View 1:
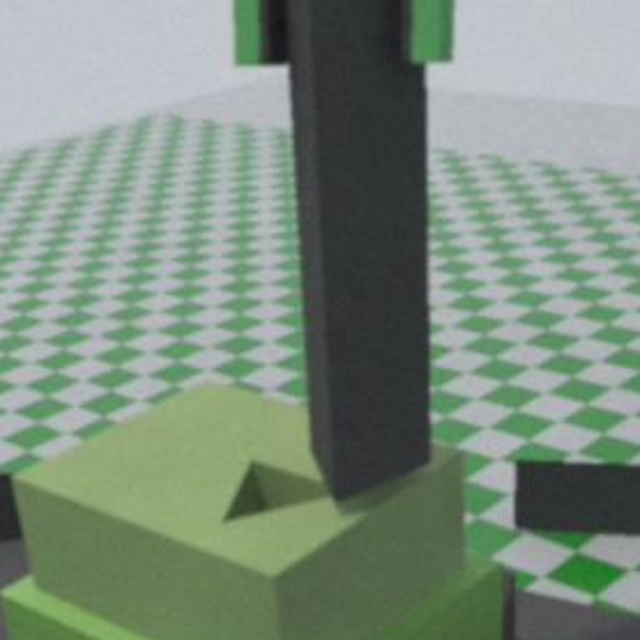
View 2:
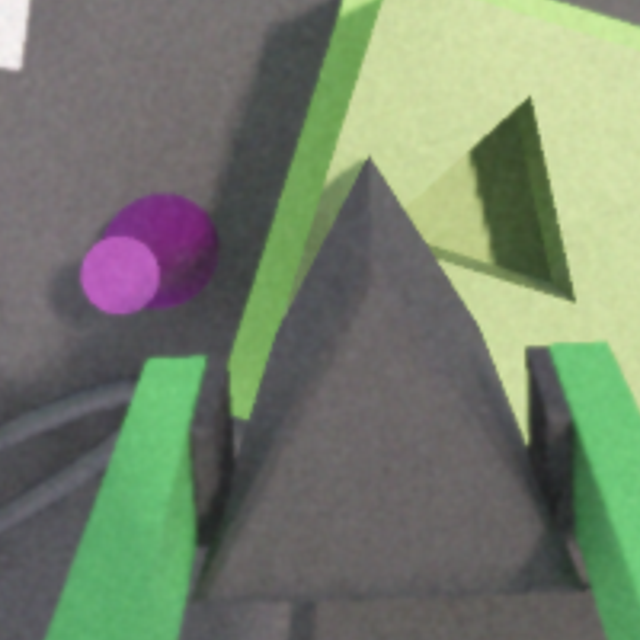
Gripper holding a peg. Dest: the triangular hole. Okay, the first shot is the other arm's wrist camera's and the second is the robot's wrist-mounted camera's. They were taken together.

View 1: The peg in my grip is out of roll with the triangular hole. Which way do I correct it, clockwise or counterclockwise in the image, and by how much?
Clockwise, by 20°.

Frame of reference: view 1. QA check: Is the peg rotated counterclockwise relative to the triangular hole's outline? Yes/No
Yes

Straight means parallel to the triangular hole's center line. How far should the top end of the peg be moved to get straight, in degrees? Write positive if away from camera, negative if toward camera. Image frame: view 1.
-3°

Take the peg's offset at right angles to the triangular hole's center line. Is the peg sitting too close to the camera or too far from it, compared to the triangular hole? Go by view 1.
Too far

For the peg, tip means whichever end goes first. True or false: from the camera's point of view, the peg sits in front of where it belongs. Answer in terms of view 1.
False

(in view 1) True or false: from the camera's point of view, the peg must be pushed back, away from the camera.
False

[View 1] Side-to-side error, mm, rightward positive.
17.0 mm
